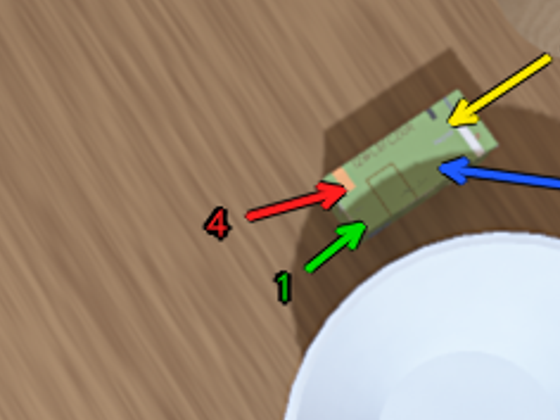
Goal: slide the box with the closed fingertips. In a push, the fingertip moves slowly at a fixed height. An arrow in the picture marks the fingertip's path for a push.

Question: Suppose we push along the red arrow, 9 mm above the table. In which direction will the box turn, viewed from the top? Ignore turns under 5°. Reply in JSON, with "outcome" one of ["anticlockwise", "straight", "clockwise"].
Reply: {"outcome": "straight"}

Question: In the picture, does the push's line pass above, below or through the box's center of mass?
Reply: Through it

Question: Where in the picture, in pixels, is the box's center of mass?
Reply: (405, 170)

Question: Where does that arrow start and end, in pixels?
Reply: From (250, 216) to (341, 190)
